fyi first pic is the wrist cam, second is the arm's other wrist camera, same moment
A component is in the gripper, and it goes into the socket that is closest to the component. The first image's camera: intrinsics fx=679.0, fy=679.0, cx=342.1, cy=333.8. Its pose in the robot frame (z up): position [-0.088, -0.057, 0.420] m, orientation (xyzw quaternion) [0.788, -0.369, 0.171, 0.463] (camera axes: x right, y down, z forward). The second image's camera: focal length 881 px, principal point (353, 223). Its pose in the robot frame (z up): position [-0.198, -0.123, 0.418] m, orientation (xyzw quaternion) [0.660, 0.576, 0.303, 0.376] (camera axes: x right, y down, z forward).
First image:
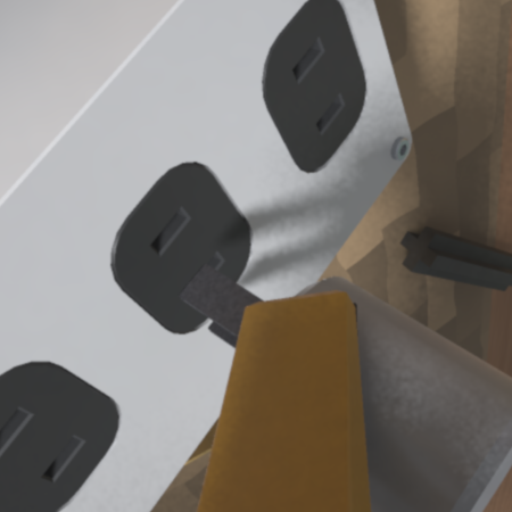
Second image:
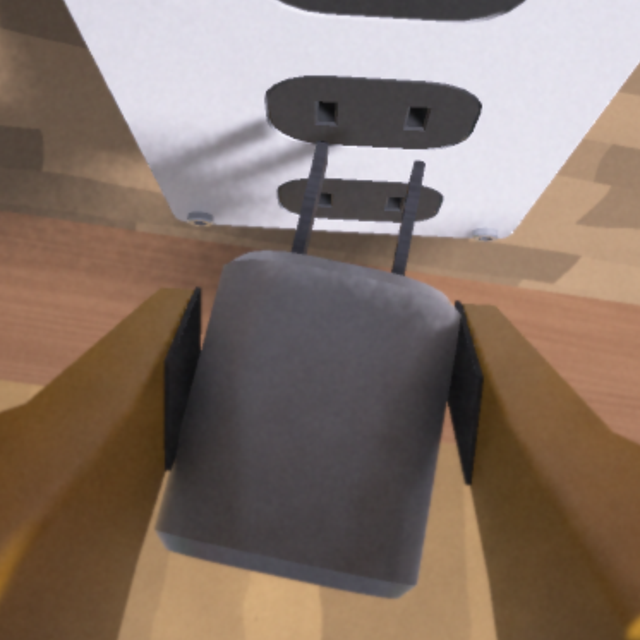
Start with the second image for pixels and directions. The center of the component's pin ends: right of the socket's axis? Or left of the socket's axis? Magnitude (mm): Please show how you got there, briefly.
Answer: Leading end at (370, 159), socket at (371, 116)
Gap along the axis ≈ 8.4 mm
Pushed straight in, it lands at (372, 100)
Its miss has a component of 0.7 px right
Scale that way ≈ 7.29 px/mm
Offset = 0.7 / 7.29 = 0.1 mm
=> Right, 0.1 mm

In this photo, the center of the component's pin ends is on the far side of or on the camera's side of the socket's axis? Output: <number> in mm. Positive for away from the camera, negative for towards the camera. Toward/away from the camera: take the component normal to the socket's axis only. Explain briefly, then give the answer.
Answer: The second image: leading end at (370, 159), socket at (371, 116)
The first image: leading end at (206, 298), socket at (190, 253)
Let g be the gap along the axis, d the offset away from the second image's camera, and s the offset to the right in the second image
s ≈ 0.1 mm
In the second image it looks 5.6 mm out along the axis: 0.91 g + 0.41 d = 5.6
In the first image it looks 5.0 mm across the axis (down is positive): -0.97 d - 0.22 s = 5.0
Solving: g = 8.5 mm, d = -5.2 mm
=> -5.2

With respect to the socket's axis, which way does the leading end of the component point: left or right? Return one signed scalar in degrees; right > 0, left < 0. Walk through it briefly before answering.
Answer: Leading end at (370, 159)
50 mm back along its center line: (285, 557)
If it were straight, that would be at (353, 565)
The difference has a component of 67.5 px left
At about 8.79 px/mm, that's 67.5 / 8.79 = 7.7 mm
Its tail end leans asin(7.7 / 50) = 9° that way, so its leading end points right
=> 9

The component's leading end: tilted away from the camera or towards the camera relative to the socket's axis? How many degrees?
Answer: Away, 2 deg
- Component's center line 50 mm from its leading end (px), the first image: (482, 481)
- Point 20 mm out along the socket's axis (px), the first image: (279, 300)
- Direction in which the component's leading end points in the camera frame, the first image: [-0.80, -0.50, 0.34]
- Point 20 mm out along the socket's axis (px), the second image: (365, 254)
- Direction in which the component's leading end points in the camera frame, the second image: [0.20, -0.92, 0.33]
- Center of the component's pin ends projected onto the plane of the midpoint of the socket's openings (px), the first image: (171, 278)
